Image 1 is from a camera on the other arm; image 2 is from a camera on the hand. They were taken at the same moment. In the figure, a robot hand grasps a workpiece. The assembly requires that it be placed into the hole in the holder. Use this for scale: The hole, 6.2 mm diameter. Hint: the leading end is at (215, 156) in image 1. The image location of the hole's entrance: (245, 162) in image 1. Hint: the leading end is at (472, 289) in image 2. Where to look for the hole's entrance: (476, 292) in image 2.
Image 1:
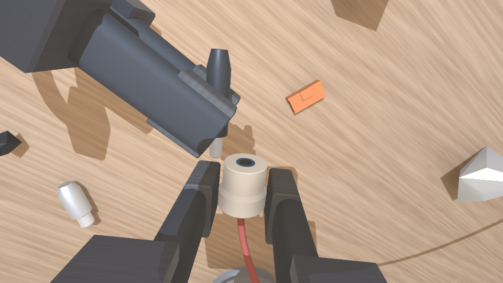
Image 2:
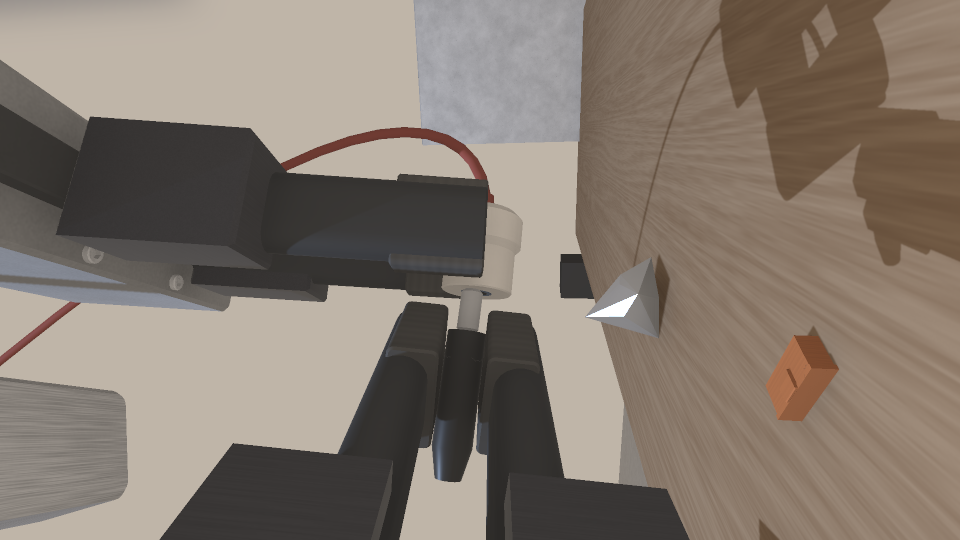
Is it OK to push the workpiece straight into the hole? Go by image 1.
Not yet. Move the workpiece 13.8 mm to the right. Then push it straight in.

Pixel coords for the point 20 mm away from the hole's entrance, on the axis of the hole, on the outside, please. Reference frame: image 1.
(250, 120)

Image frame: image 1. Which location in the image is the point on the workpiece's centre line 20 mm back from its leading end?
(217, 113)

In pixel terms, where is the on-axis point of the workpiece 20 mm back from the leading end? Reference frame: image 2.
(462, 368)

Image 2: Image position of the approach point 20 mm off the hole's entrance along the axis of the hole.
(468, 363)

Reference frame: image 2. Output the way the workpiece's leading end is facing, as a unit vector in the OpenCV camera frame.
[0.12, -0.96, 0.25]

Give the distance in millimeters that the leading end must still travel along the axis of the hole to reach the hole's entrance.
2.0 mm

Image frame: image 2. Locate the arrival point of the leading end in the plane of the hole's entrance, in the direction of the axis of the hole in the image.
(473, 282)

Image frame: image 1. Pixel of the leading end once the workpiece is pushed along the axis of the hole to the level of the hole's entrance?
(215, 160)

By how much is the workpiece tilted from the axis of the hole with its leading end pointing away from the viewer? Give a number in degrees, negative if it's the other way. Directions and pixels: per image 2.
1
